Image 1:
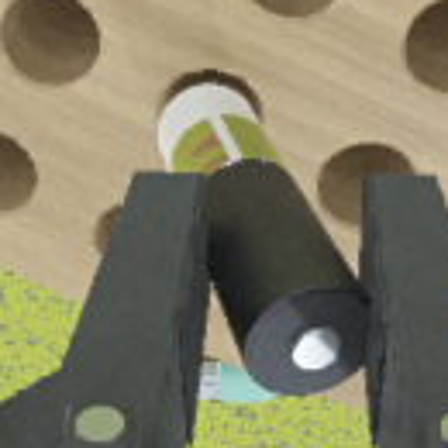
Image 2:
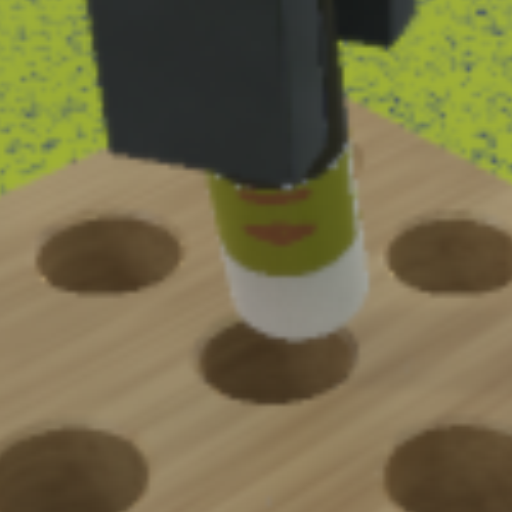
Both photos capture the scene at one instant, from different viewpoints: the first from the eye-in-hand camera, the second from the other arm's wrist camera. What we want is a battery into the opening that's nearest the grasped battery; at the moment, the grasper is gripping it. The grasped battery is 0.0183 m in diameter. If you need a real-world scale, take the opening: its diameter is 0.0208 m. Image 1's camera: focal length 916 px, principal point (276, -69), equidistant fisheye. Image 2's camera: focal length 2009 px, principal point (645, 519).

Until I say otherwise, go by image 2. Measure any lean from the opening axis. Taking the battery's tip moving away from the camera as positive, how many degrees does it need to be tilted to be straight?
-16°
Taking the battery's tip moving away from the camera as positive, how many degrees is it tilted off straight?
16°
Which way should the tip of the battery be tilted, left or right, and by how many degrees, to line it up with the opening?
Left, 4 degrees
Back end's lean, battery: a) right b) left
b
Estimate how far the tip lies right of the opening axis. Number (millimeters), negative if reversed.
3.9
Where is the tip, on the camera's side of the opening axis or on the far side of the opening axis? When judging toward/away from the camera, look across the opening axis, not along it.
camera's side
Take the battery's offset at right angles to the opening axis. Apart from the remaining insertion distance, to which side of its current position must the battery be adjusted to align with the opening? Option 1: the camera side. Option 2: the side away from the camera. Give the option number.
2
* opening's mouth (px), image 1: (211, 118)
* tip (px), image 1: (205, 128)
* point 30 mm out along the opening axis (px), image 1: (197, 200)
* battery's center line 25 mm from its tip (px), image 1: (237, 194)
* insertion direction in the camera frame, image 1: [0.01, -0.28, 0.96]
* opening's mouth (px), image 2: (275, 353)
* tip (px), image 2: (300, 286)
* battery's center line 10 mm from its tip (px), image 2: (291, 238)
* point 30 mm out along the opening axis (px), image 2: (262, 166)
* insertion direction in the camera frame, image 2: [-0.06, 0.75, 0.66]
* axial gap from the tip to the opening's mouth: 12.1 mm
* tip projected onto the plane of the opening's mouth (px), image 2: (304, 359)
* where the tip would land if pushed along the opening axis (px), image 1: (211, 99)
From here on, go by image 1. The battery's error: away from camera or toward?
Toward the camera.
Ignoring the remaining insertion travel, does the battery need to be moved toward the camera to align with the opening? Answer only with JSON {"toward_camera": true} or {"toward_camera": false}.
{"toward_camera": false}
